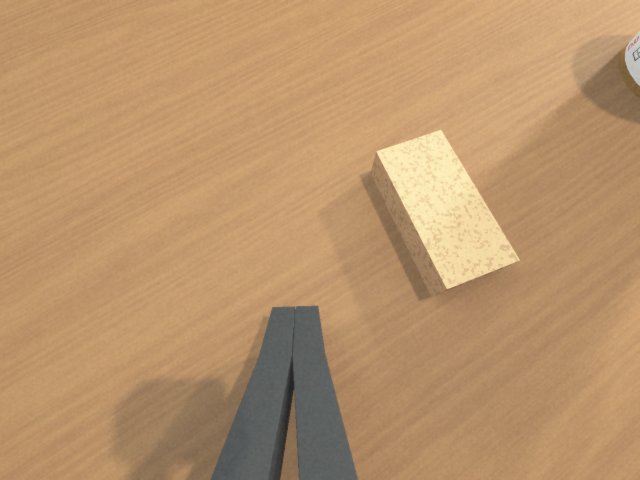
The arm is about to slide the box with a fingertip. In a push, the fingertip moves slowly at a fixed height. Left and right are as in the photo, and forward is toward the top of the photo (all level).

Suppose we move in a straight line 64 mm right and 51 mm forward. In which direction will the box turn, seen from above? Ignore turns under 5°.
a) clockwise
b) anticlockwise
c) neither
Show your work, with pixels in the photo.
The push goes from (296, 320) to (429, 212).
In the photo, it goes mostly right.
The center of mass is at (436, 211).
The push's line passes through the center of mass.
Pushing right, through the center of mass, slides it with almost no turn.
Answer: c

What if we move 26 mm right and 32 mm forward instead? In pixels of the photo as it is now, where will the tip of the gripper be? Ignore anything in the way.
(354, 250)

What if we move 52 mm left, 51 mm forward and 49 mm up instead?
(138, 155)

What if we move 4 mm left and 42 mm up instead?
(274, 308)
